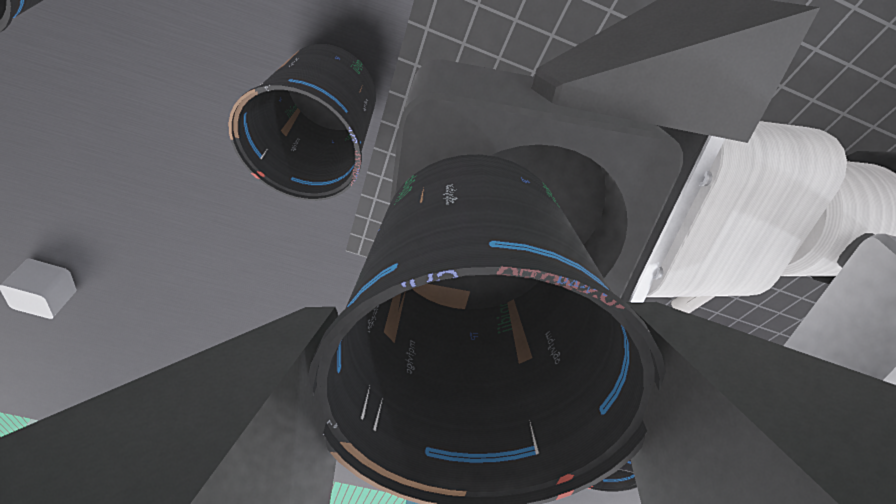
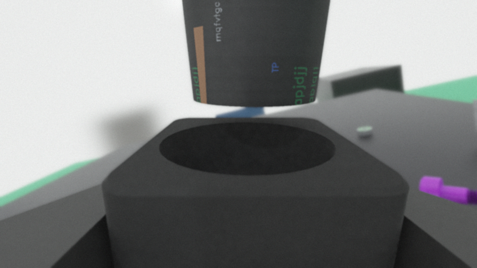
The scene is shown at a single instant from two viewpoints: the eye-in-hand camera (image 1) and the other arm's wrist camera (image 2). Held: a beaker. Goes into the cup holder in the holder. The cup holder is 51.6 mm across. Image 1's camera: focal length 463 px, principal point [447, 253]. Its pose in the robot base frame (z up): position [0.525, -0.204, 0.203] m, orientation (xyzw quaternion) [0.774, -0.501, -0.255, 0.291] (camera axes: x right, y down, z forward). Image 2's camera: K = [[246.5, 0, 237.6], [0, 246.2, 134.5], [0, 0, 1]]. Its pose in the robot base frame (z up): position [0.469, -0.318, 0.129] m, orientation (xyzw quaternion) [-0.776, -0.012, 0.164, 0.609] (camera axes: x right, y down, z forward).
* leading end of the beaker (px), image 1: [472, 240]
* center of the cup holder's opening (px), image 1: [528, 238]
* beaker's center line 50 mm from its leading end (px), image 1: [484, 409]
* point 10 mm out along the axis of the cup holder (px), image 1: [534, 258]
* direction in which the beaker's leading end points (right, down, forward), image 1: [0.01, -0.53, 0.85]
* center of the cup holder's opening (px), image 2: [246, 140]
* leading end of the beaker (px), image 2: [253, 98]
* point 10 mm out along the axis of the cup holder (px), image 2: [246, 108]
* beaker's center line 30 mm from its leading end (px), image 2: [254, 6]
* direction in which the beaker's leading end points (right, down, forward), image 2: [0.00, 0.96, 0.26]
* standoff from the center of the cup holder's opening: 10.9 mm
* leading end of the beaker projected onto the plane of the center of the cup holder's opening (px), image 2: [253, 127]
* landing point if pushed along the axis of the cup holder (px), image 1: [470, 218]
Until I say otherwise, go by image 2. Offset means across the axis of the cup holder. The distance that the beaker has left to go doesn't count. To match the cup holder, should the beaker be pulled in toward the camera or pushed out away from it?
Pulled in
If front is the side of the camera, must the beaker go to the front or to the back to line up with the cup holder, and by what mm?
To the front, 16.6 mm.
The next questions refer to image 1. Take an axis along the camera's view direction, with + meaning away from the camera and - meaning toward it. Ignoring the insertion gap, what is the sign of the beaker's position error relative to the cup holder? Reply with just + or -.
-
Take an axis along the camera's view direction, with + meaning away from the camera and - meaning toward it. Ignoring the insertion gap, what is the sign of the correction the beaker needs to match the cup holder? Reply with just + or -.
+
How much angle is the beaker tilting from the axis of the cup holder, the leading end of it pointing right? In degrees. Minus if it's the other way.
0
